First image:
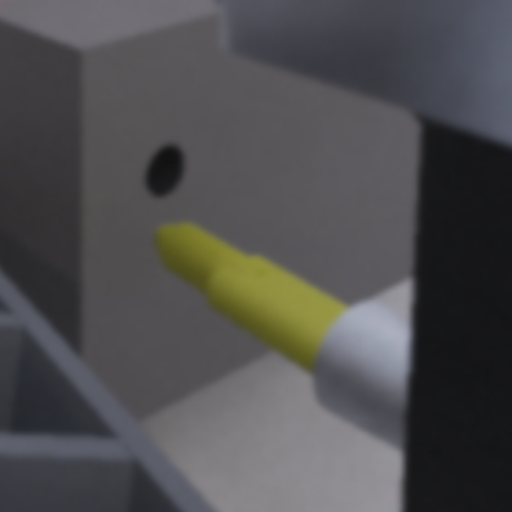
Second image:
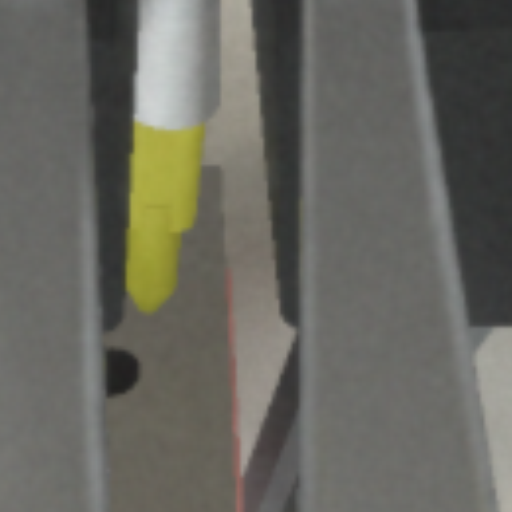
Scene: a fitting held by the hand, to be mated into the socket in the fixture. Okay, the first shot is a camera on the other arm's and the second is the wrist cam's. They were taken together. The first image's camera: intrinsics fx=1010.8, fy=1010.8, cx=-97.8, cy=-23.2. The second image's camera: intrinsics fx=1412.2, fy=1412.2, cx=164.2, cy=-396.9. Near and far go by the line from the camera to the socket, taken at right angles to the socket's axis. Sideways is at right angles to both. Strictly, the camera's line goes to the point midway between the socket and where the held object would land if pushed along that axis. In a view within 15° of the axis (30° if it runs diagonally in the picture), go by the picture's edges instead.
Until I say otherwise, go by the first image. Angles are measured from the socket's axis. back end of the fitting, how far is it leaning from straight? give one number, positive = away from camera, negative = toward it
-6°
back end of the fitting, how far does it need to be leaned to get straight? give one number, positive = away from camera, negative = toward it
+6°
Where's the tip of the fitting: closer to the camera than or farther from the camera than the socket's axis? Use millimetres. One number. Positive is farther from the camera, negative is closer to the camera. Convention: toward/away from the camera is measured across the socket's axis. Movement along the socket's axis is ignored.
-0.1
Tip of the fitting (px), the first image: (162, 236)
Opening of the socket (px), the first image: (165, 171)
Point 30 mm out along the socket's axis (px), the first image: (416, 291)
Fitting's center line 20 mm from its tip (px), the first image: (304, 324)
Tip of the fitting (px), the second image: (147, 303)
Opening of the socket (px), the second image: (109, 371)
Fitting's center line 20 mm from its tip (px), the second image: (163, 144)
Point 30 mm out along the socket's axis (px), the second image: (97, 117)
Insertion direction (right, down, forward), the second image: [0.03, 0.96, 0.27]
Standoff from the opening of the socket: 3.5 mm
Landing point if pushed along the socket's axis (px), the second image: (148, 330)
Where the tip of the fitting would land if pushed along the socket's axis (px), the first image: (139, 223)
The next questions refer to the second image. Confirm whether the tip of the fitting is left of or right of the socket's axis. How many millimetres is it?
4.2 mm right
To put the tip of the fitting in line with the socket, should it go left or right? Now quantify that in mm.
4.2 mm left
